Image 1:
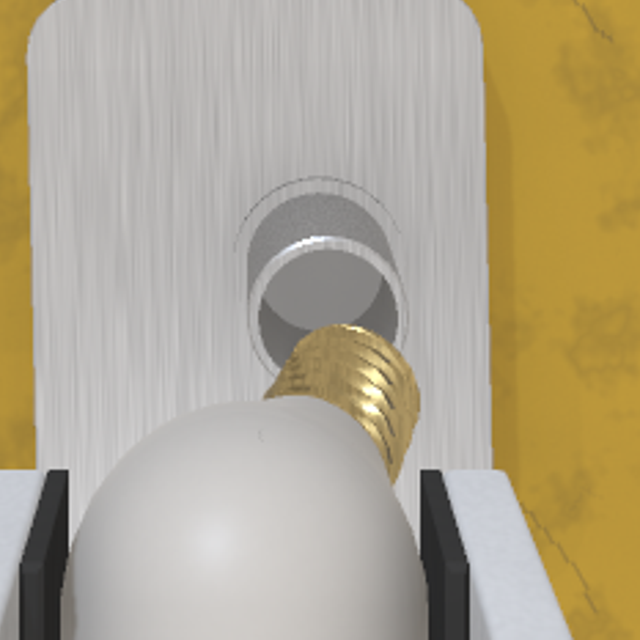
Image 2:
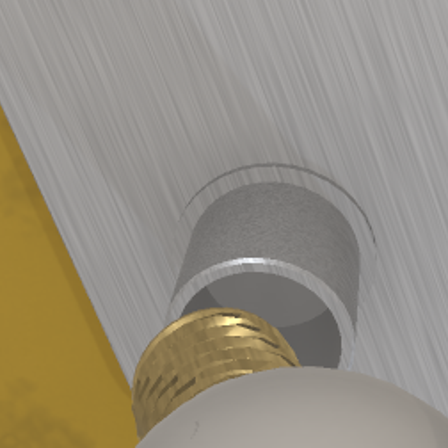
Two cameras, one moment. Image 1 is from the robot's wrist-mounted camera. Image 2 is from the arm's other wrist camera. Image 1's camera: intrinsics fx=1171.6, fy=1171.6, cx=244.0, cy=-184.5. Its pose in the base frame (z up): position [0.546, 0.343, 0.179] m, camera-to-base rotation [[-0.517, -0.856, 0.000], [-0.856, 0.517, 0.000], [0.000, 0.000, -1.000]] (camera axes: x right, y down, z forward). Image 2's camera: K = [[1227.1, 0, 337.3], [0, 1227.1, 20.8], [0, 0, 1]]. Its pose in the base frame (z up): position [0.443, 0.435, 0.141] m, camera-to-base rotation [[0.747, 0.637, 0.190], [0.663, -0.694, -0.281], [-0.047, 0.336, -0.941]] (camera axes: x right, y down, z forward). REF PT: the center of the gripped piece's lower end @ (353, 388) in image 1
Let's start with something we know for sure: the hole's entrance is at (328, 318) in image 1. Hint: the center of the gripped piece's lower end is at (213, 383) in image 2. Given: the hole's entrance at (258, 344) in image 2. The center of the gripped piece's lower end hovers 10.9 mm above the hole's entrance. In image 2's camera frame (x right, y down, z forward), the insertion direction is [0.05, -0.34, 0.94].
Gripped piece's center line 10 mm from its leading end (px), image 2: (232, 430)
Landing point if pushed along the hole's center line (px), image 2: (227, 321)
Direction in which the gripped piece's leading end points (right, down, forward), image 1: [0.35, -0.08, 0.93]
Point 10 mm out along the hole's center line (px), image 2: (247, 402)
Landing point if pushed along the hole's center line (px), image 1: (345, 347)
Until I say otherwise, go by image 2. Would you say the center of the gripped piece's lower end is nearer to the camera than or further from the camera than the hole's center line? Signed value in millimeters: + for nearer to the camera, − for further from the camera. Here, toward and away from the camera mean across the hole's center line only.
2.1
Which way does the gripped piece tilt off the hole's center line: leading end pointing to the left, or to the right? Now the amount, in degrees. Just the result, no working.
15.9° left
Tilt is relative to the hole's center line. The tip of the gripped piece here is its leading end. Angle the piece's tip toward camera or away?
toward
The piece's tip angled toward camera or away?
away
